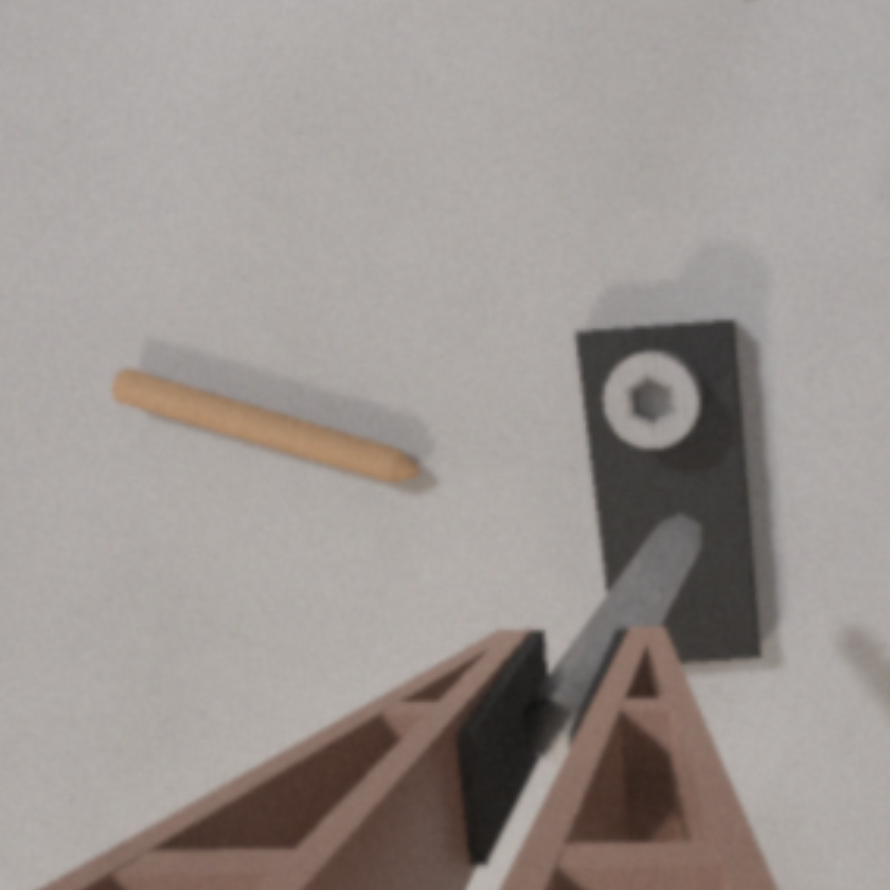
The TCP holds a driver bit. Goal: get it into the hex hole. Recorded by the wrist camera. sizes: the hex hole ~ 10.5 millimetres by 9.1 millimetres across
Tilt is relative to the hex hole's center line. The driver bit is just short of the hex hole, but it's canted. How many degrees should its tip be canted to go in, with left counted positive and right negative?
+5°

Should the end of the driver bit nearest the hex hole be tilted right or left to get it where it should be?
left

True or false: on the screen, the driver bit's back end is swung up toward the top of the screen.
False

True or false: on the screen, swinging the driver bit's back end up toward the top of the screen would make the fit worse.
False

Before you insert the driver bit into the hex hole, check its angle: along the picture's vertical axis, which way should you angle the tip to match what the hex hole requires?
Down

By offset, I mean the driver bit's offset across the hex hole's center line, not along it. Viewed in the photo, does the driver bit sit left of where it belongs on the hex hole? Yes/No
No

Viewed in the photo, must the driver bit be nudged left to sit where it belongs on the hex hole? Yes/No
Yes

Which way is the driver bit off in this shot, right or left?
It's off to the right.

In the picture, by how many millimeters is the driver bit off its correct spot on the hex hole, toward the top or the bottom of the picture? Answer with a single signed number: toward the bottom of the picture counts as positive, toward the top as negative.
+23 mm
